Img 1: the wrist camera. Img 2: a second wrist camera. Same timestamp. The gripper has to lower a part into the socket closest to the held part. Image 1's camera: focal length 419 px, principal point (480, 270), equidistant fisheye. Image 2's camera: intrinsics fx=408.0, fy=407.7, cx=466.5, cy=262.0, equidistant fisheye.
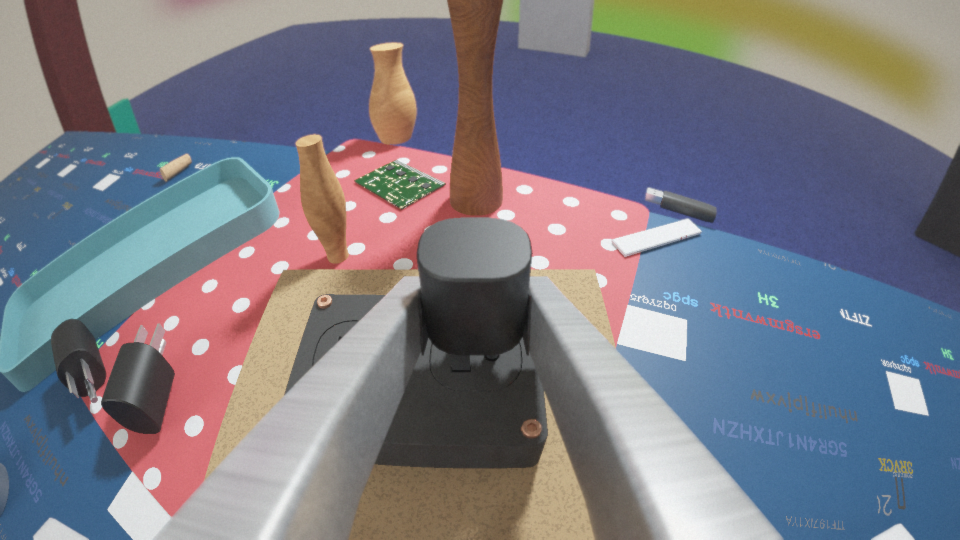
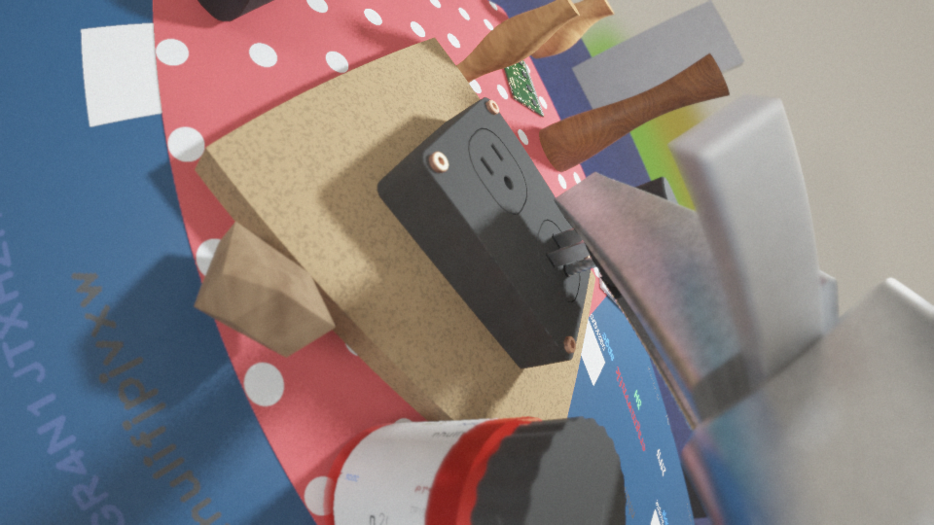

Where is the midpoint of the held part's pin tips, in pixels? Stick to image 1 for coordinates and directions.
(475, 354)
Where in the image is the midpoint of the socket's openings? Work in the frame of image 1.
(475, 354)
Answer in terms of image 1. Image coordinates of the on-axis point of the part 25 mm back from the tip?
(475, 309)
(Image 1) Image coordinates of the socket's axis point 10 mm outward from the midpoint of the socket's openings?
(475, 338)
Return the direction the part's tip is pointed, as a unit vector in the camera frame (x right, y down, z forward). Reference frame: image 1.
[0.00, 0.73, 0.68]
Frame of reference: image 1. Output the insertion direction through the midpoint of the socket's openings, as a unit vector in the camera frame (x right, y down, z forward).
[0.00, 0.73, 0.68]
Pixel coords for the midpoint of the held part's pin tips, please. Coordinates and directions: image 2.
(560, 260)
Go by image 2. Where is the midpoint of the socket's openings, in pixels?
(560, 260)
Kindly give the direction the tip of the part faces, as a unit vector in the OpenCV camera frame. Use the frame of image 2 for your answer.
[-0.75, 0.29, 0.60]
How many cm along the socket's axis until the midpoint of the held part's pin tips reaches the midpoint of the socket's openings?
0.02 cm
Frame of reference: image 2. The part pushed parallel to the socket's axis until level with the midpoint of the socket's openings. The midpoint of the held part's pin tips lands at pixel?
(560, 260)
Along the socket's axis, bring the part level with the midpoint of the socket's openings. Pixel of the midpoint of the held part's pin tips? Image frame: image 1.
(475, 354)
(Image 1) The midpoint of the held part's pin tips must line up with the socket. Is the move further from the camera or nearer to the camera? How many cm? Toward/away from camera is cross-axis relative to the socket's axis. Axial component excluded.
0.00 cm
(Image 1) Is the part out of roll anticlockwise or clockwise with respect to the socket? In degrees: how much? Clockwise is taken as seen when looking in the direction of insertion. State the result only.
0°
